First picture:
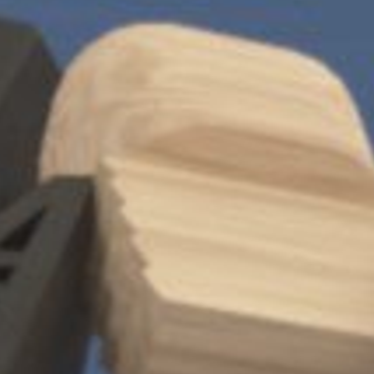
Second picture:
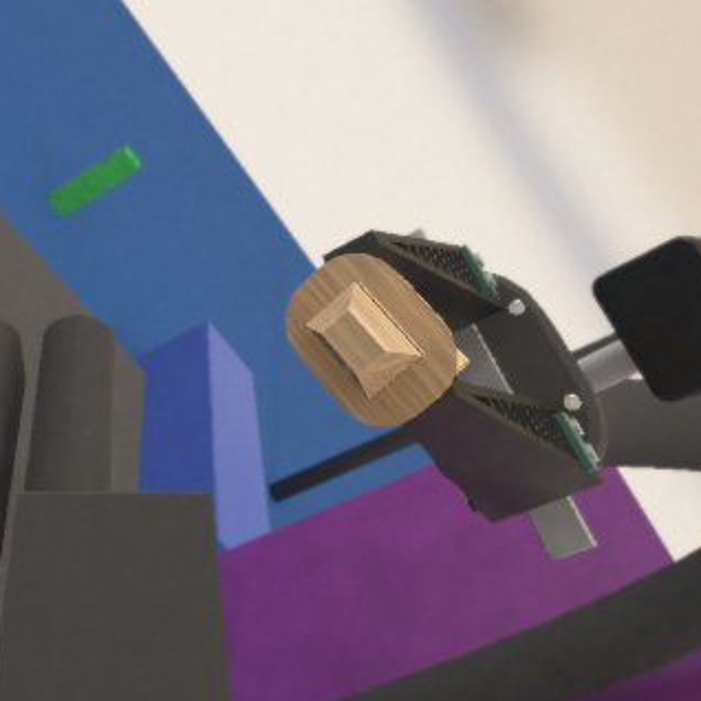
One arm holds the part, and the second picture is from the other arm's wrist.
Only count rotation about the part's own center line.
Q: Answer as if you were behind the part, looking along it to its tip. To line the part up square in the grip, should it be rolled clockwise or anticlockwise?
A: anticlockwise
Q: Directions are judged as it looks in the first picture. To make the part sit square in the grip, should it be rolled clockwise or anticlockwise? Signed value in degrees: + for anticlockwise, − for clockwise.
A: 14
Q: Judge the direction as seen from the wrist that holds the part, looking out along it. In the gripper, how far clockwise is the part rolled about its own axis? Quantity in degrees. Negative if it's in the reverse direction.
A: 14
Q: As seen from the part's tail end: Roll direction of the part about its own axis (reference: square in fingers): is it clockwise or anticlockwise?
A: clockwise
